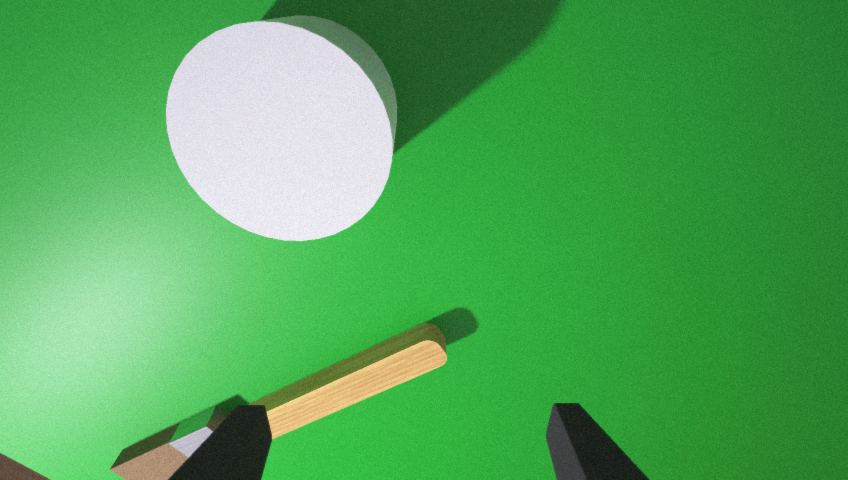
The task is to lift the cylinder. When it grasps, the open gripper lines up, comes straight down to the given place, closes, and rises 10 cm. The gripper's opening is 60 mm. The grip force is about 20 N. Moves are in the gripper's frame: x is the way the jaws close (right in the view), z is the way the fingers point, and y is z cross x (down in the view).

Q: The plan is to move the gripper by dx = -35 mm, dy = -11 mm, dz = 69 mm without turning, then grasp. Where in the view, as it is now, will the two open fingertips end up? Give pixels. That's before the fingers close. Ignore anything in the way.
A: (216, 223) and (395, 224)

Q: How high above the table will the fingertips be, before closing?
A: 28 mm

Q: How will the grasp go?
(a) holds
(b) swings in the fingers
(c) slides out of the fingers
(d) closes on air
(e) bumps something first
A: c

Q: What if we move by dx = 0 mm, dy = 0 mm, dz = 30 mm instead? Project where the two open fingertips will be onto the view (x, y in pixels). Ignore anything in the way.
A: (300, 326) and (519, 326)

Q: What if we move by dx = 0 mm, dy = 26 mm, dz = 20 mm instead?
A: (303, 421) and (515, 419)
